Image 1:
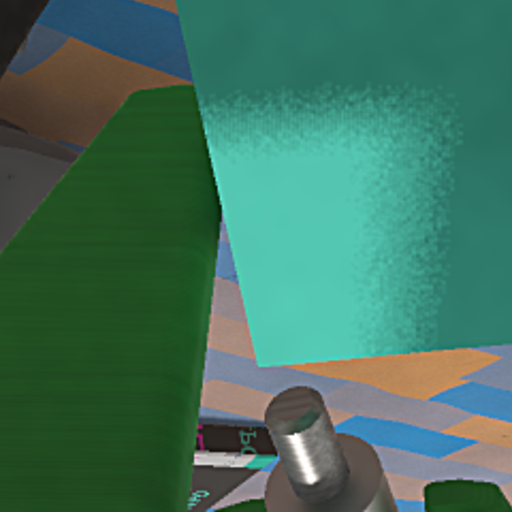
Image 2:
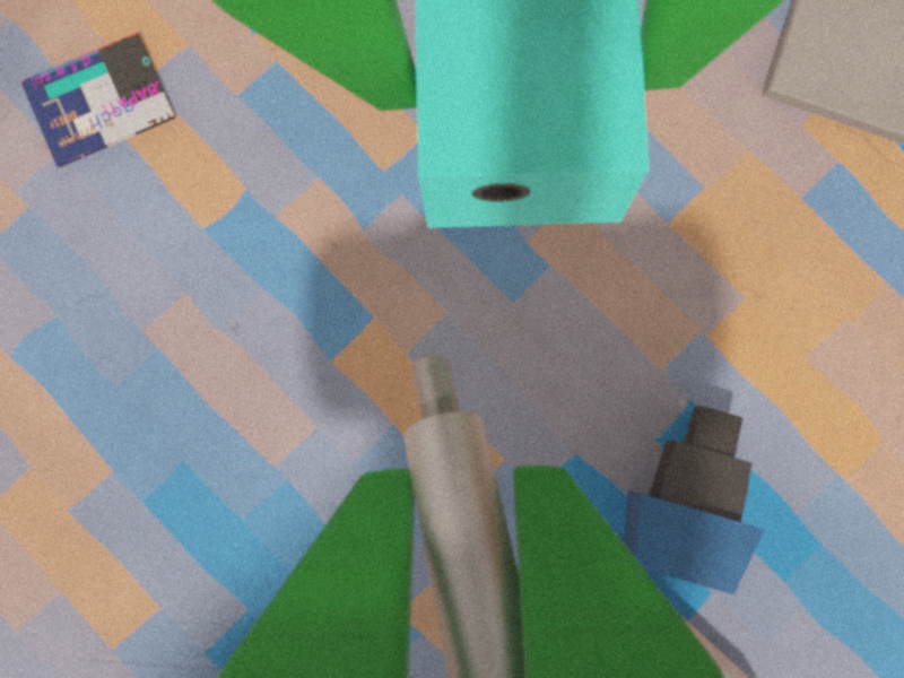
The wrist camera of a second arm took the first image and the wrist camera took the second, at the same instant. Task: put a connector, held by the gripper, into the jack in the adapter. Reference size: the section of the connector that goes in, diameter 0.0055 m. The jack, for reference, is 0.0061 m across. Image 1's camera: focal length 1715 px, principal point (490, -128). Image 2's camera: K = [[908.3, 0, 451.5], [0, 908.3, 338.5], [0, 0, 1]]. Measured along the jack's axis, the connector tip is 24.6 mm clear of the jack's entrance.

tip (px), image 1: (291, 404)
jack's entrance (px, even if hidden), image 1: (405, 261)
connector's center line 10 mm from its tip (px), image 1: (320, 475)
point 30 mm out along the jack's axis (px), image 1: (415, 416)
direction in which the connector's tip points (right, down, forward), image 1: [-0.20, -0.83, -0.53]
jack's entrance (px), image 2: (500, 192)
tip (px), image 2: (429, 359)
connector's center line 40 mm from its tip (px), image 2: (488, 644)
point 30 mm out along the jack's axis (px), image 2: (507, 395)
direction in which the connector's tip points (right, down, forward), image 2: [-0.19, -0.87, 0.45]
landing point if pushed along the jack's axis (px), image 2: (426, 194)
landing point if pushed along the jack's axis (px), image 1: (265, 274)

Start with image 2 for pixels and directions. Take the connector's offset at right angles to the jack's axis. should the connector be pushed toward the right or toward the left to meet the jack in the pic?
toward the right

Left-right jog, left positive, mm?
-11 mm

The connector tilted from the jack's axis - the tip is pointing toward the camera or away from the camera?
away

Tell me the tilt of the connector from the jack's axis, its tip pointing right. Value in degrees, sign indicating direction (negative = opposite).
-10
